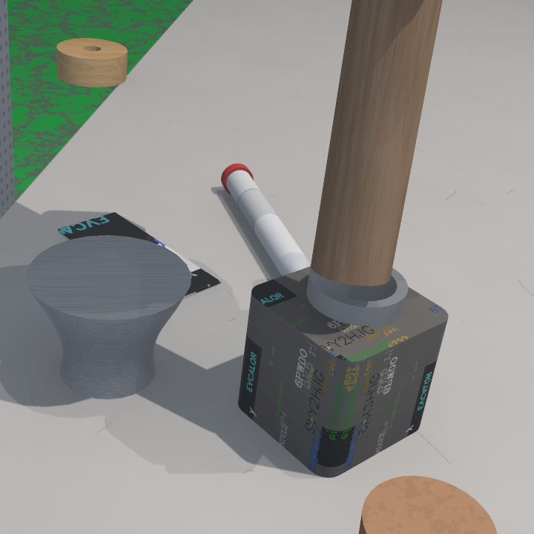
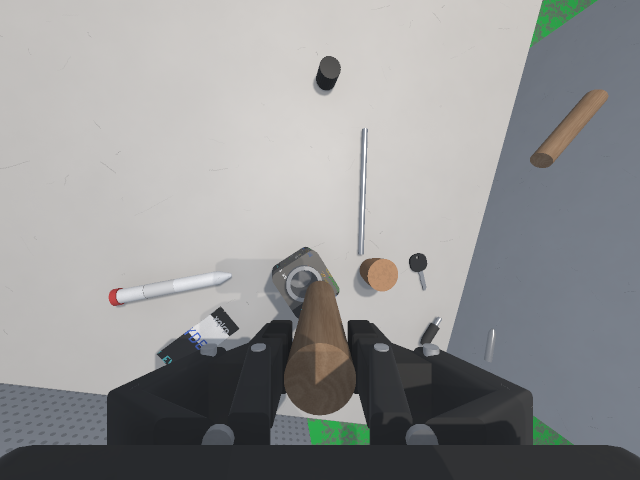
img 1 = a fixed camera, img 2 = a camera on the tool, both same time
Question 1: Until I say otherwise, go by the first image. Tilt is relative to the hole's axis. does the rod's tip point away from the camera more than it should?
no
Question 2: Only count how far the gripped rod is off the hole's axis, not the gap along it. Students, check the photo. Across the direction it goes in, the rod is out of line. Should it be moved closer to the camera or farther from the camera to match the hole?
Farther
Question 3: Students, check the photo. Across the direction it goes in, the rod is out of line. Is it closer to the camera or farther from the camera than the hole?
Closer
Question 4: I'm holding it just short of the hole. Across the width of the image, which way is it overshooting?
To the left.
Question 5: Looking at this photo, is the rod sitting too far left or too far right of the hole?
It's sitting too far left.
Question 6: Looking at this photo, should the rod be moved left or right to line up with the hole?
It should be moved right.
